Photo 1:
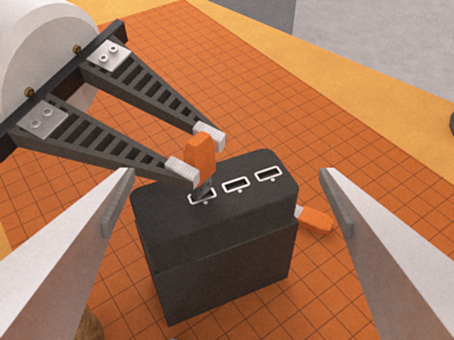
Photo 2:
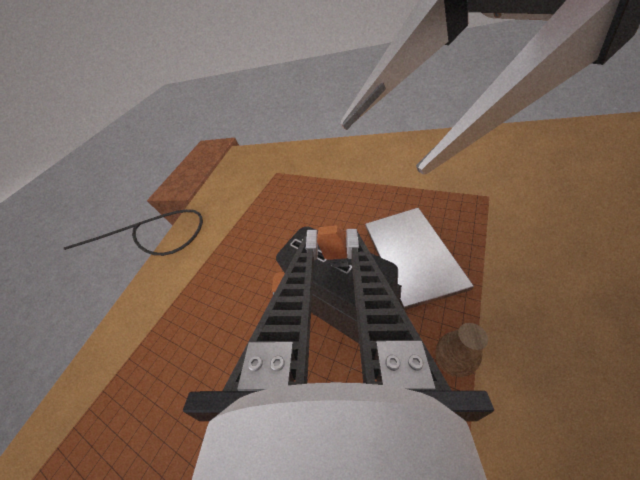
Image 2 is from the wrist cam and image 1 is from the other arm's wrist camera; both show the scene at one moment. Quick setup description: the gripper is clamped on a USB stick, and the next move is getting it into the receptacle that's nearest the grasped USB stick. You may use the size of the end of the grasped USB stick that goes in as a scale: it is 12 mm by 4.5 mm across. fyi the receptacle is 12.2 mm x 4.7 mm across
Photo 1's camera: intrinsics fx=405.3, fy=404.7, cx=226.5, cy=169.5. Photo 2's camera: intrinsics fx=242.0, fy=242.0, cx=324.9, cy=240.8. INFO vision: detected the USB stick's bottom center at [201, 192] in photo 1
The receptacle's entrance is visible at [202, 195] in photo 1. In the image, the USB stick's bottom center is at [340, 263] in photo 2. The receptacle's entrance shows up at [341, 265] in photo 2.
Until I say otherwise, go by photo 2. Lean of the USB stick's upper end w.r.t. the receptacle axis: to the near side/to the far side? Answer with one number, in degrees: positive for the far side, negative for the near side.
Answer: 0
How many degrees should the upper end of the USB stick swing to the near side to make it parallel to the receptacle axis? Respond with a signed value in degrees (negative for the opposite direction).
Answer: 0
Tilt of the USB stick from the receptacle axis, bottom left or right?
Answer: Right
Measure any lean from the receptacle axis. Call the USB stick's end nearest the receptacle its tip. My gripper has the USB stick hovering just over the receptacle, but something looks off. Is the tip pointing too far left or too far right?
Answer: Too far right.
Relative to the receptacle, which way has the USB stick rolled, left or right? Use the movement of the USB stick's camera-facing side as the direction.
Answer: Right
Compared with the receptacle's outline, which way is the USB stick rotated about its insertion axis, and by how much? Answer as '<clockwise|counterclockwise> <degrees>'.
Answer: counterclockwise 30
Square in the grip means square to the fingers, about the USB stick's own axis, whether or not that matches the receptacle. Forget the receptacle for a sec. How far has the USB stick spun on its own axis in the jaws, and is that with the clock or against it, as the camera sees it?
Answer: 5 degrees with the clock
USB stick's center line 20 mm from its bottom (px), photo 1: [200, 164]
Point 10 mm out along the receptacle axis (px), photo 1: [201, 183]
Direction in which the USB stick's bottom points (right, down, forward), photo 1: [-0.01, 0.71, 0.70]
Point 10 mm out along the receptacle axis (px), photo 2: [338, 257]
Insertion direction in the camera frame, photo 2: [0.20, 0.61, 0.77]
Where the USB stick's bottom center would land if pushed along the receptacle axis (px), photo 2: [341, 265]
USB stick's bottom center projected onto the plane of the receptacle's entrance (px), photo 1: [201, 195]
